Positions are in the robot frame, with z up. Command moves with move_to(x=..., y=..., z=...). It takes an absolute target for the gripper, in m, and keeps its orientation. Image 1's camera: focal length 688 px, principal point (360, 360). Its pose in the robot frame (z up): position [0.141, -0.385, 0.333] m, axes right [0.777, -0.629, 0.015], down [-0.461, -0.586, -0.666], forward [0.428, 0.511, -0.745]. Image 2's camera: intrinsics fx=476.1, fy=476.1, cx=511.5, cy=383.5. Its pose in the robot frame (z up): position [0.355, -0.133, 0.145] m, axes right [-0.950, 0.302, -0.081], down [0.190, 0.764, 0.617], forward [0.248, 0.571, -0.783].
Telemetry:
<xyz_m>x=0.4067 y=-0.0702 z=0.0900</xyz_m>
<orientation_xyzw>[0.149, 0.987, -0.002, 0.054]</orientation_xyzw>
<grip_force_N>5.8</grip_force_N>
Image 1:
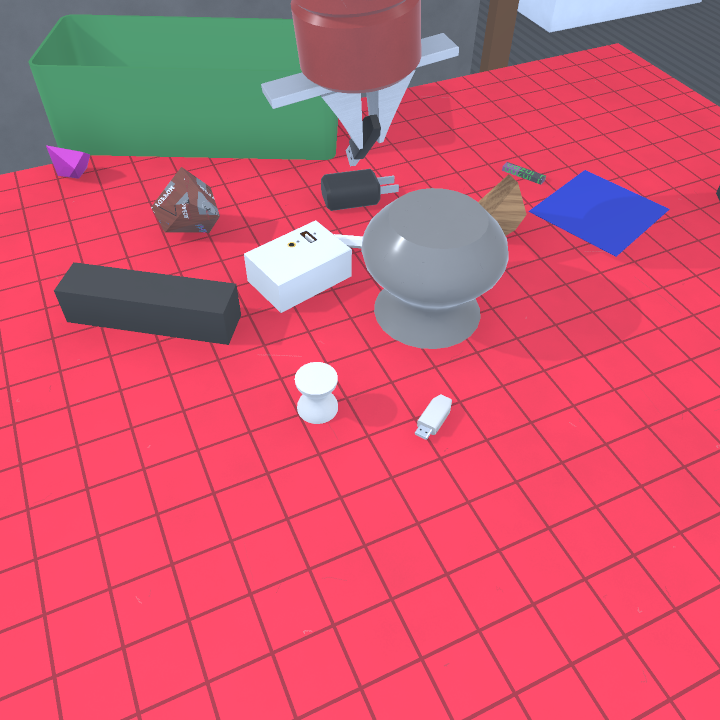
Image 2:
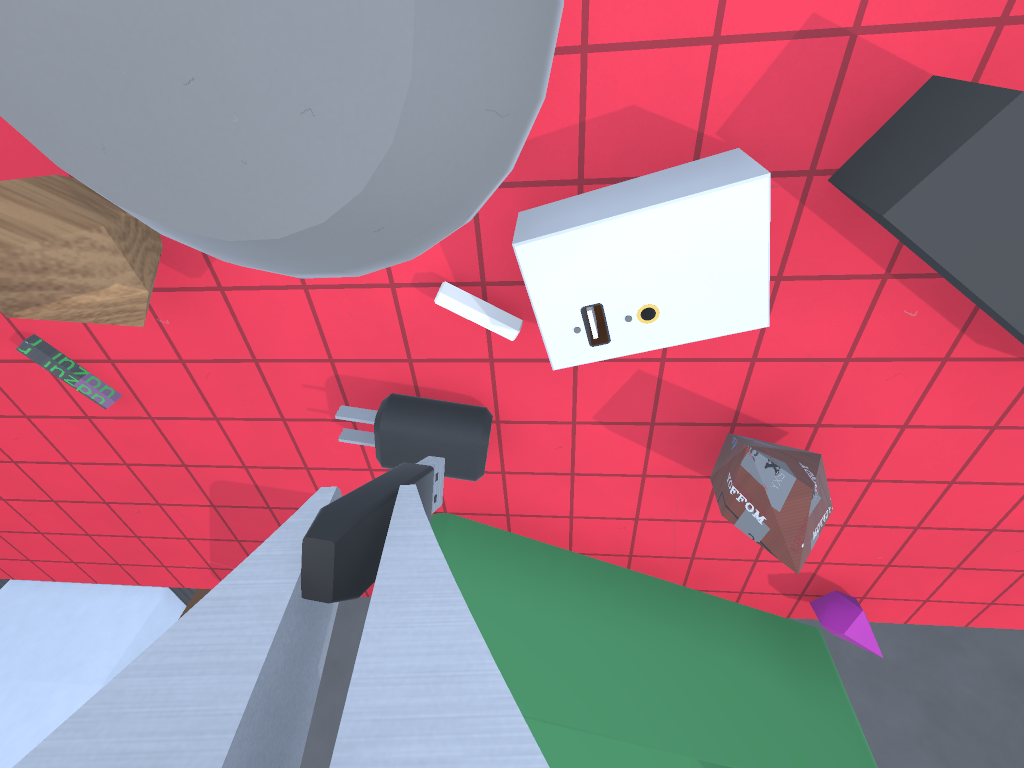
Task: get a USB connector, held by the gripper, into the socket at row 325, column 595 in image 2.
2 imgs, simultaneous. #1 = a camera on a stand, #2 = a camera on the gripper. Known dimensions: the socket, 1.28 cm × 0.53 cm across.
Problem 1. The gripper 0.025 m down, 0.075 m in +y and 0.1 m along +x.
move_to(x=0.5067, y=0.0048, z=0.0650)

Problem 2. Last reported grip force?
5.8 N

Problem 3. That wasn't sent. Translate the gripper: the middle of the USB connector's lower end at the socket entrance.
move_to(x=0.3624, y=-0.0781, z=0.0474)
